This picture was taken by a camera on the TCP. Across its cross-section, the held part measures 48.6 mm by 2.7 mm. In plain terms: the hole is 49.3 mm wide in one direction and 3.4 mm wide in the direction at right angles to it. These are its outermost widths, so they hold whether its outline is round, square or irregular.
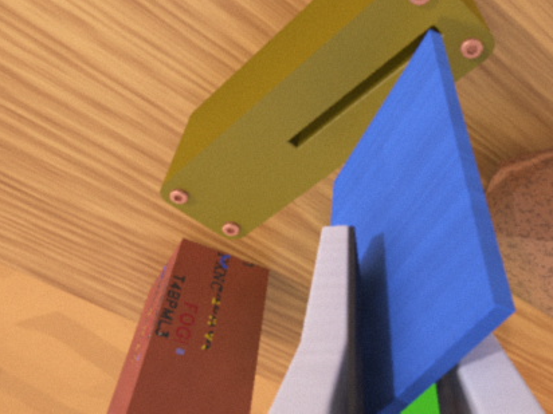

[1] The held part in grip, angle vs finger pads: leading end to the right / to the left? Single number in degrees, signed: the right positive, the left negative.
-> 1
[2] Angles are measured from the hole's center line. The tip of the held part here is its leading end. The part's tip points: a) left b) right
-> b
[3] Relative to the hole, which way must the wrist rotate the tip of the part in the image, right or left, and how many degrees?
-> Left, 2 degrees
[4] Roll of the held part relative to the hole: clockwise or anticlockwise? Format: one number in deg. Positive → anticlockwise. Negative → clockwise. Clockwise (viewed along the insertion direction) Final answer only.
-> 21
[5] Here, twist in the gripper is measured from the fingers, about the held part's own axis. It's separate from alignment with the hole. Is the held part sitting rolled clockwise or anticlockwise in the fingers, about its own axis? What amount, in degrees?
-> 31° clockwise
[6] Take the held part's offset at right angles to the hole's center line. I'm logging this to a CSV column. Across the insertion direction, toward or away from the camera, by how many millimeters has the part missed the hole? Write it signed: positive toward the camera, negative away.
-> -1.0
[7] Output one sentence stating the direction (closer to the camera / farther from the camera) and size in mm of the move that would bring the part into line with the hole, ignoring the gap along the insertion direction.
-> Move it 1.0 mm closer to the camera.
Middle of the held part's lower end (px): [381, 115]
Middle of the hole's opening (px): [360, 92]
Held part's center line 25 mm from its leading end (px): [385, 190]
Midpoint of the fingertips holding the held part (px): [388, 252]
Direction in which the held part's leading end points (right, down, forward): [0.04, -0.55, 0.83]
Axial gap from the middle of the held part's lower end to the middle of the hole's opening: 0.91 cm
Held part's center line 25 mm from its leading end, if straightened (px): [390, 191]
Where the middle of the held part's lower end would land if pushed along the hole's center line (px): [379, 93]
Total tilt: 2°
